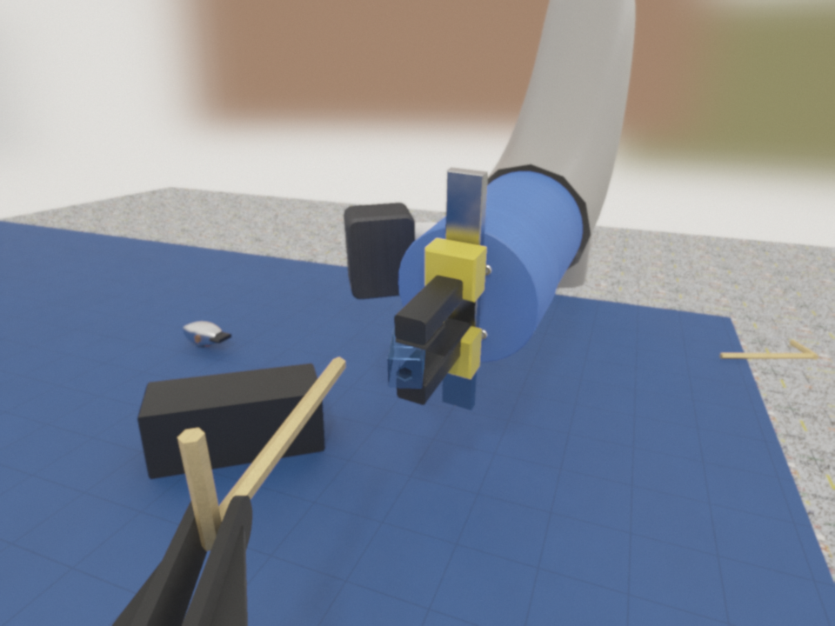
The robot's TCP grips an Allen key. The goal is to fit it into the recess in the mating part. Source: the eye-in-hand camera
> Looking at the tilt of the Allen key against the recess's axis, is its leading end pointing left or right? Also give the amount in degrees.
11° right
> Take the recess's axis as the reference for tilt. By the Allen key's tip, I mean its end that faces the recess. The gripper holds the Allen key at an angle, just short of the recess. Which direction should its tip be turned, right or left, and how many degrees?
Left, 11 degrees
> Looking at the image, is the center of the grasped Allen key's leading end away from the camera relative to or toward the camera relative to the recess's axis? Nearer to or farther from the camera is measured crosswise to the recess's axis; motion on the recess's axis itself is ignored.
Toward
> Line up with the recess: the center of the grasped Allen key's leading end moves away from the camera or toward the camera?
Away
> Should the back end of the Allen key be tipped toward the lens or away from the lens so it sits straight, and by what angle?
Away from the lens, 2°
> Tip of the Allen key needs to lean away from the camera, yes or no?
No
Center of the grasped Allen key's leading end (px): (339, 362)
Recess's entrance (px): (404, 374)
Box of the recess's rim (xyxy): [398, 368, 411, 379]
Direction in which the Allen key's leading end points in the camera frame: [0.25, -0.41, 0.88]
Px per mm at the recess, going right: 2.6
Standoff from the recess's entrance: 4.0 mm
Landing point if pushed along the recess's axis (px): (341, 356)
